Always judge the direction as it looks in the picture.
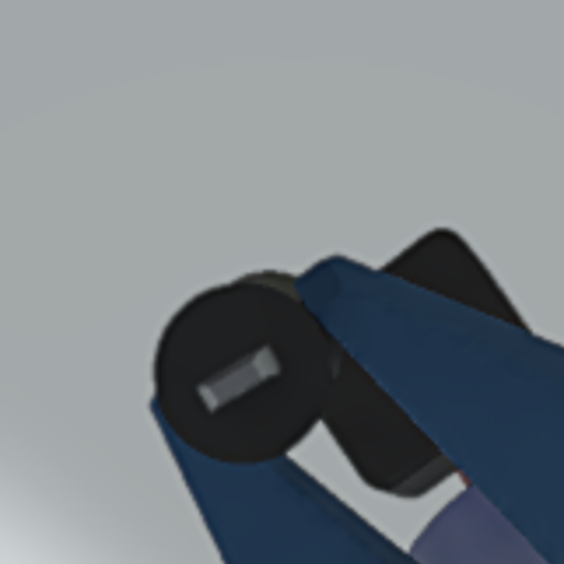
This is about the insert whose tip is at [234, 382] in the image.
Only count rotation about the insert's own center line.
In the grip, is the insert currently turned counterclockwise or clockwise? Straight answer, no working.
clockwise
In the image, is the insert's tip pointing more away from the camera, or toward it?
toward
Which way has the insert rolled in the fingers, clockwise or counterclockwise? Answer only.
clockwise
